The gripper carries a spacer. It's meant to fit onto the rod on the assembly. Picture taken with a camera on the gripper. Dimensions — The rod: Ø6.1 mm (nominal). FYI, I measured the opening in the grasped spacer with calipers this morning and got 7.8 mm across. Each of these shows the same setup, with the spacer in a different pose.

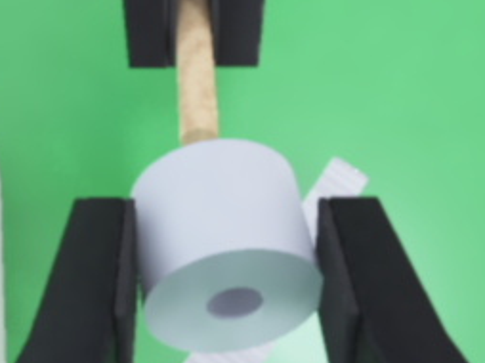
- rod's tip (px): [199, 141]
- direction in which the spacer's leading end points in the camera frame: [-0.14, -0.65, 0.75]

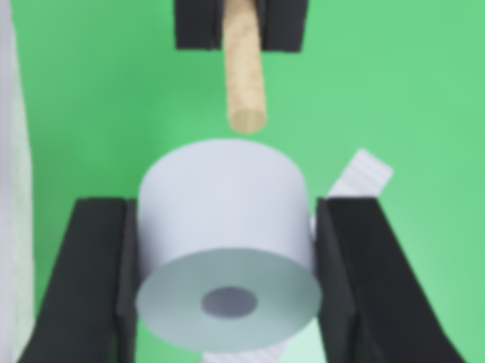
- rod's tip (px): [247, 120]
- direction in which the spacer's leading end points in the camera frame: [-0.02, -0.64, 0.77]

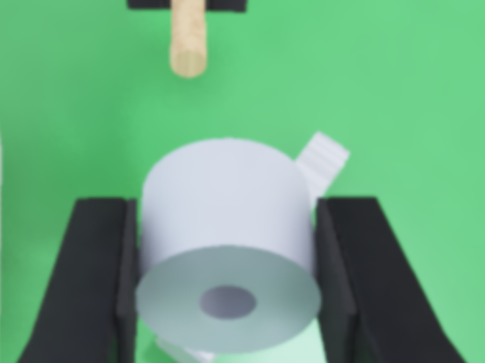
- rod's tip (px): [188, 63]
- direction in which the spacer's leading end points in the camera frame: [0.02, -0.63, 0.78]

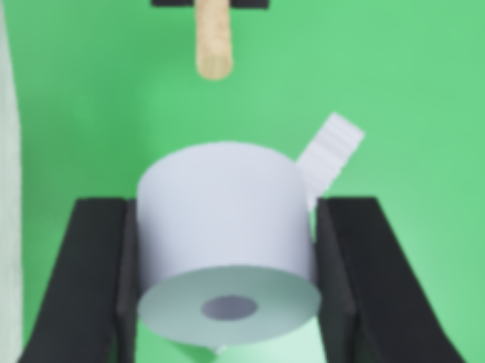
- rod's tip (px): [214, 67]
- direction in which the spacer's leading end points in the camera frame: [-0.03, -0.74, 0.67]

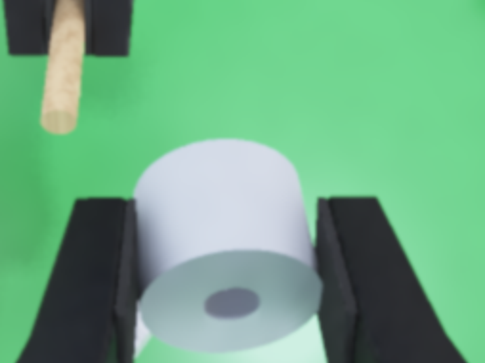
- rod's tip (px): [58, 121]
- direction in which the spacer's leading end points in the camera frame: [-0.09, -0.65, 0.75]

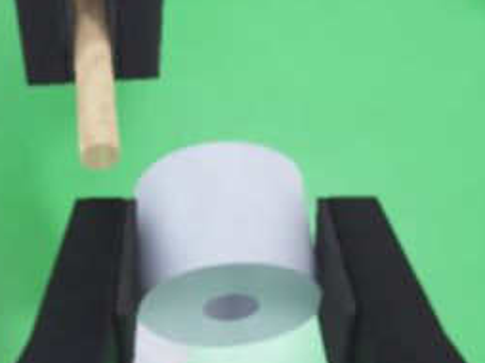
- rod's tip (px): [99, 157]
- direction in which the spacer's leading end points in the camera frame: [-0.07, -0.73, 0.68]

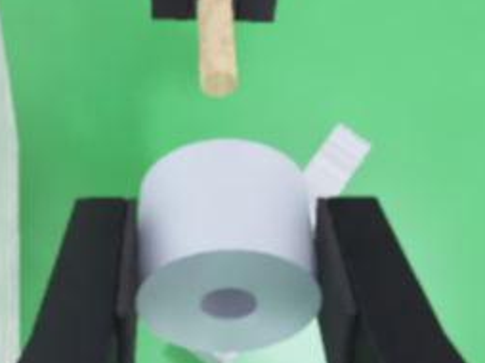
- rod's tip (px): [218, 83]
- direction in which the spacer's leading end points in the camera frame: [-0.01, -0.65, 0.76]

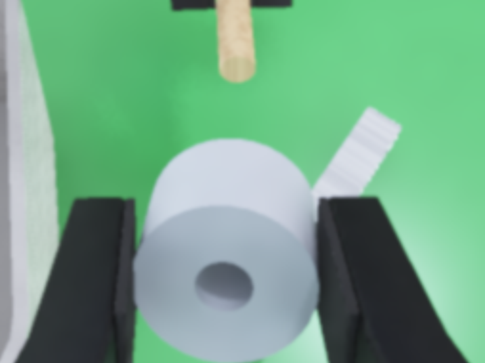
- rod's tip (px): [237, 69]
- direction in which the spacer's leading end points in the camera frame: [0.11, -0.35, 0.93]
